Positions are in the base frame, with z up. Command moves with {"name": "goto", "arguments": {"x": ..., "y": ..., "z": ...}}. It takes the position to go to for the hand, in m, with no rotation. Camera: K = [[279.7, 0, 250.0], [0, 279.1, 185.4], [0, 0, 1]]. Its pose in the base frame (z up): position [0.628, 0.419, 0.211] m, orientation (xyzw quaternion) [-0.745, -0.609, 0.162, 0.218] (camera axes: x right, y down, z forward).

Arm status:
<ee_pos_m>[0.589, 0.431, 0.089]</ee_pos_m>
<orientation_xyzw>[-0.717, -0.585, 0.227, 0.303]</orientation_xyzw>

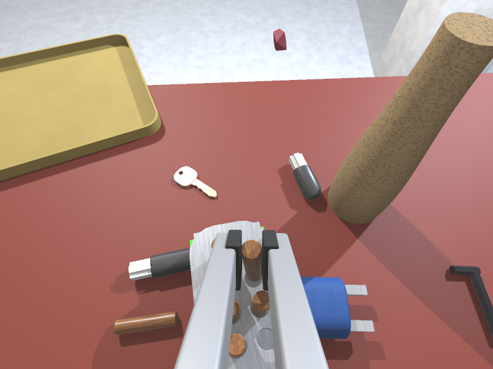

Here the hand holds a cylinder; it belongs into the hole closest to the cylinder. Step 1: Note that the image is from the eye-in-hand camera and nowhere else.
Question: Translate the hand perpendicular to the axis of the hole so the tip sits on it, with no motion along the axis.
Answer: {"name": "goto", "arguments": {"x": 0.589, "y": 0.431, "z": 0.089}}
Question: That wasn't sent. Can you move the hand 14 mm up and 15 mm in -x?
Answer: {"name": "goto", "arguments": {"x": 0.574, "y": 0.431, "z": 0.103}}
